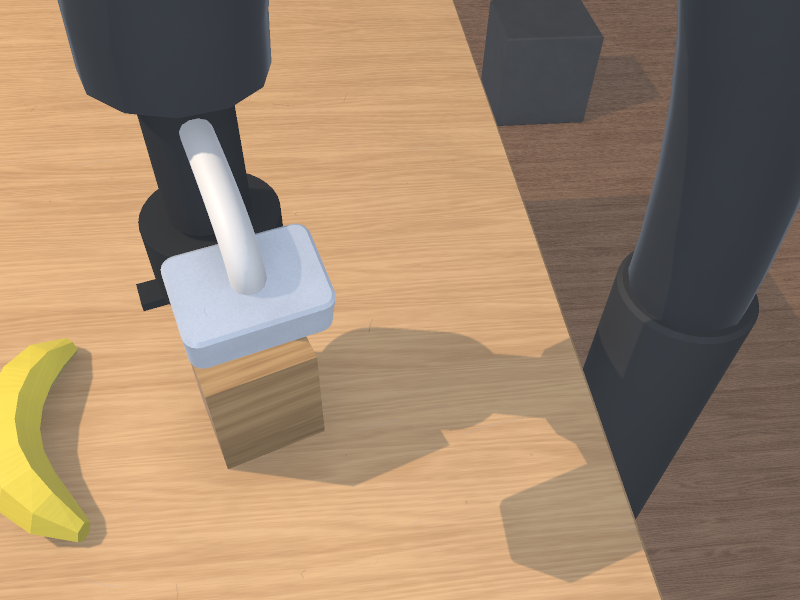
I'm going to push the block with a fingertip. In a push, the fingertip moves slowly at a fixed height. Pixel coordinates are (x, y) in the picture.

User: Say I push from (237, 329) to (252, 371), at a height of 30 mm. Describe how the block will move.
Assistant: It slides along with almost no turn.
